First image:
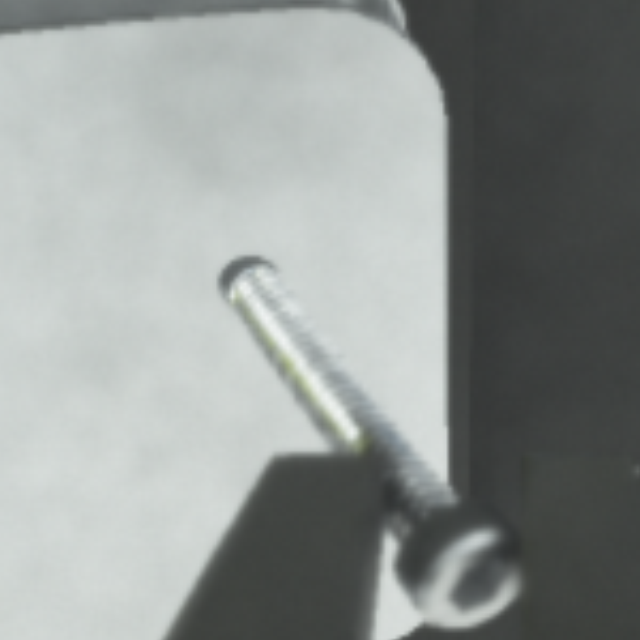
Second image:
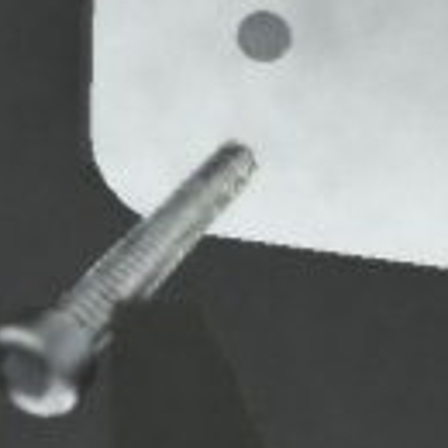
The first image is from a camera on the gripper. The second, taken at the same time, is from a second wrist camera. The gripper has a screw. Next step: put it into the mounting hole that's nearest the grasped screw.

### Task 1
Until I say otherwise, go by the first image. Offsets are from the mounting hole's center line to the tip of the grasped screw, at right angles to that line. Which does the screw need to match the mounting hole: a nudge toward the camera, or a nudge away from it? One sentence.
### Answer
It needs a nudge away from the camera.
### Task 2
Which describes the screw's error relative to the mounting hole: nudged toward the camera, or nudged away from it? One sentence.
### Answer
It's nudged toward the camera.
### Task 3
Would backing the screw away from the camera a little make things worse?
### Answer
No
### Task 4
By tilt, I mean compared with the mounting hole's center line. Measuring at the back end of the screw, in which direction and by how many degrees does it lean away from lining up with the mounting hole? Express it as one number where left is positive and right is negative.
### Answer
-18°
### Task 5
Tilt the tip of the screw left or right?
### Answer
Right
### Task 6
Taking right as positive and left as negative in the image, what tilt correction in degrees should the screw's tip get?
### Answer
18°
